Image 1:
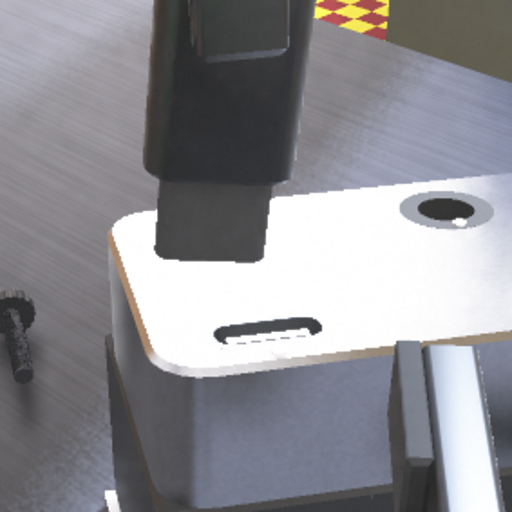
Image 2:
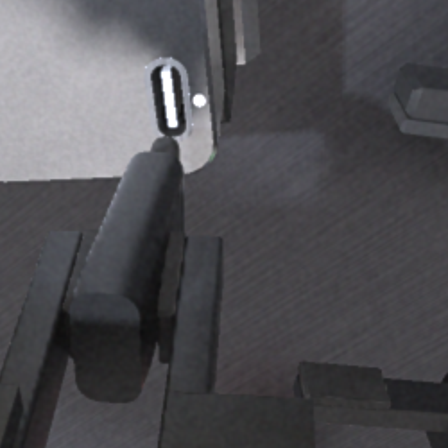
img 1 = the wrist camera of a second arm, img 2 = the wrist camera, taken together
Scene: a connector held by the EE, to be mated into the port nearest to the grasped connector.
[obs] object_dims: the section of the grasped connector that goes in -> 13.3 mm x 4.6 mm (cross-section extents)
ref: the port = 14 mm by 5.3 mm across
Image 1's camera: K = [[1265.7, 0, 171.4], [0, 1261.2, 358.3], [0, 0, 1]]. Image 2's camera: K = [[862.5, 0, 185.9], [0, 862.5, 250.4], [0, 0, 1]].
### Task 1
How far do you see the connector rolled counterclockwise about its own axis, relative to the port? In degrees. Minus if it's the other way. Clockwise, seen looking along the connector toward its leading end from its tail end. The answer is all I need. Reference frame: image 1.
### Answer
-5
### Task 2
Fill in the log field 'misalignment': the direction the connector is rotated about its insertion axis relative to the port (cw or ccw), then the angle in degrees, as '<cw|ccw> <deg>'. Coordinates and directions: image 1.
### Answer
cw 5
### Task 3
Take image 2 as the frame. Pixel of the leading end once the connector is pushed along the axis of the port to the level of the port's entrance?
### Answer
[173, 138]
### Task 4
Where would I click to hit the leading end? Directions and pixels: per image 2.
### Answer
[166, 172]
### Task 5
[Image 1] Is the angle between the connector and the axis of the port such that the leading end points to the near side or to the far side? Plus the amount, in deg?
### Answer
Near side, 3°
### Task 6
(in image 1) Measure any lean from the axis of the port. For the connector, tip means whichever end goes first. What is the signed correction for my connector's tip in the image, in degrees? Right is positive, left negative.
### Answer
6°
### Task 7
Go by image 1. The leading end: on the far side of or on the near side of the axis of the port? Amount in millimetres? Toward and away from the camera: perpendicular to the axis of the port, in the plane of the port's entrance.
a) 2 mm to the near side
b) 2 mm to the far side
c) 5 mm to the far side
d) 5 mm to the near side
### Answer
a
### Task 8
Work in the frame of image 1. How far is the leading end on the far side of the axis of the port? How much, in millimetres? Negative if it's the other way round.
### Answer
-2
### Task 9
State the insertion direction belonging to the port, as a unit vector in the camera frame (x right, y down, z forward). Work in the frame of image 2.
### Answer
[0.09, -0.60, 0.80]
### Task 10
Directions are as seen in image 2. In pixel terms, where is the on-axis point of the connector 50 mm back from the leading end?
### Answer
[107, 347]
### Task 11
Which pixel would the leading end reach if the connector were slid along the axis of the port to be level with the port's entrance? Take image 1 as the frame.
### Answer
[210, 337]
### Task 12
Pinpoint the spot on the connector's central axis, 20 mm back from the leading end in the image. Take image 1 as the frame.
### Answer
[225, 93]
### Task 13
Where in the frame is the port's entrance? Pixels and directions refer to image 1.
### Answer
[268, 330]
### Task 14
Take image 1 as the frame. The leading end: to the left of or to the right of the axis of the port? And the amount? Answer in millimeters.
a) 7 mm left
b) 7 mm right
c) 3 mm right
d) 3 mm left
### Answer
a
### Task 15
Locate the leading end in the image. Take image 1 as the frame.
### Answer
[208, 254]
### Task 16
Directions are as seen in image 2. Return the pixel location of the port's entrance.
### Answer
[168, 101]
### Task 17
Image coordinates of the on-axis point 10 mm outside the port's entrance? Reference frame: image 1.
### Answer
[268, 259]
